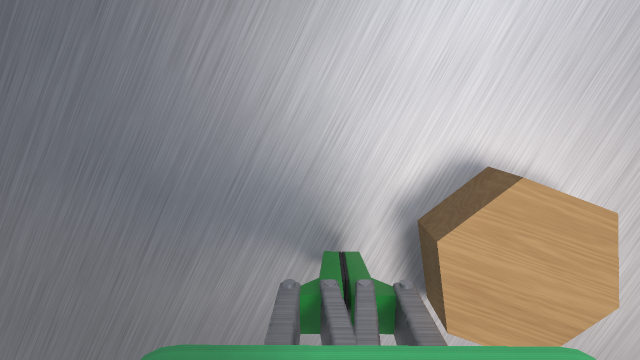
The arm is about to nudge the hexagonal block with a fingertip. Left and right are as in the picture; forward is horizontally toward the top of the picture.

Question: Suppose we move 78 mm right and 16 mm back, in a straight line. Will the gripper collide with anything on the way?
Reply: Yes

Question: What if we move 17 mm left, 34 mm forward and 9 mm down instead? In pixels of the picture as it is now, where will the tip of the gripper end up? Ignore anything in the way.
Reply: (305, 193)

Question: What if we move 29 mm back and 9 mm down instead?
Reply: (339, 311)

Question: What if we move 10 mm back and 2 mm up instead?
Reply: (341, 287)
